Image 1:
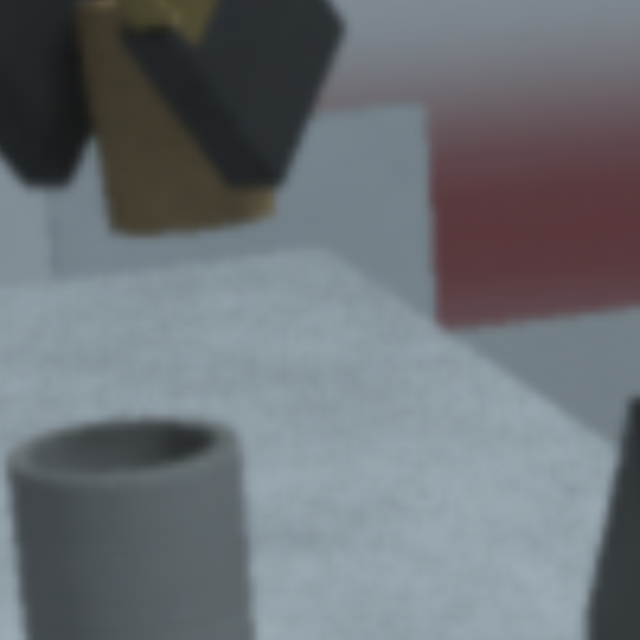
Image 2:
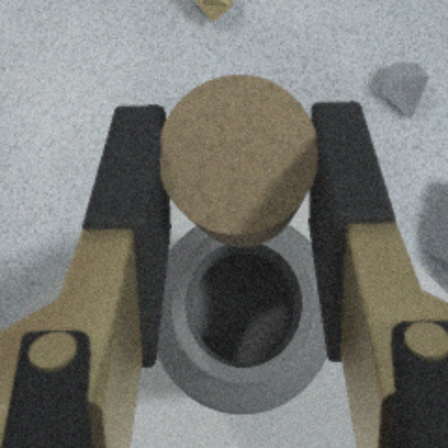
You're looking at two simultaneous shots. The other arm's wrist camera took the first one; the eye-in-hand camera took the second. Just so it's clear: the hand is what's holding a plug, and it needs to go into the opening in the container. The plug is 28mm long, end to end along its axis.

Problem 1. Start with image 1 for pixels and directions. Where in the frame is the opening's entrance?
(122, 446)
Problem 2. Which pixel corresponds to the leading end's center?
(191, 221)
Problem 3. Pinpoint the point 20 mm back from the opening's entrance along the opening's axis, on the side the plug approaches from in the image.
(108, 290)
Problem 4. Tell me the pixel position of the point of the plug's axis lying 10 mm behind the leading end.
(184, 142)
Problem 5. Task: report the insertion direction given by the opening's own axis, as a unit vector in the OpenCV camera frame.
[0.11, 0.94, 0.32]
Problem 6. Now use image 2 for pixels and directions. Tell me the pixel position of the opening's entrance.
(243, 302)
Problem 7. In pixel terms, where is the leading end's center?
(243, 186)
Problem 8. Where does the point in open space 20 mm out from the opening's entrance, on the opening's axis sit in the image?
(244, 298)
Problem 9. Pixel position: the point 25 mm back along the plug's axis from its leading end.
(238, 156)
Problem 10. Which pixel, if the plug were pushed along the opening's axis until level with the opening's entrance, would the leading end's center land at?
(242, 206)
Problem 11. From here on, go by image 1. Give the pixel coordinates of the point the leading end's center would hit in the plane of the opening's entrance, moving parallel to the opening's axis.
(206, 409)
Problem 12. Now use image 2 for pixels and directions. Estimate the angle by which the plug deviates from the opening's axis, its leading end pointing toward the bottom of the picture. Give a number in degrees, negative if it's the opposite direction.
1.1
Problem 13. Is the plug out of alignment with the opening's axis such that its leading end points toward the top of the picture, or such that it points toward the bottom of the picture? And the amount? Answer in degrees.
down, 1.1°
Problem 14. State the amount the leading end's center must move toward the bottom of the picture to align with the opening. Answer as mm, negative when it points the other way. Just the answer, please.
18.9
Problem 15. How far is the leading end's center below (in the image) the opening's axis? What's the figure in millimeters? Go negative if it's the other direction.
-18.9
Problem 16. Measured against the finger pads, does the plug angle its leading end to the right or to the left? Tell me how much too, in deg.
right, 1.7°
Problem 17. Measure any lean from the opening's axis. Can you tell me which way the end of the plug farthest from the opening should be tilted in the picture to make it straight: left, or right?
Right
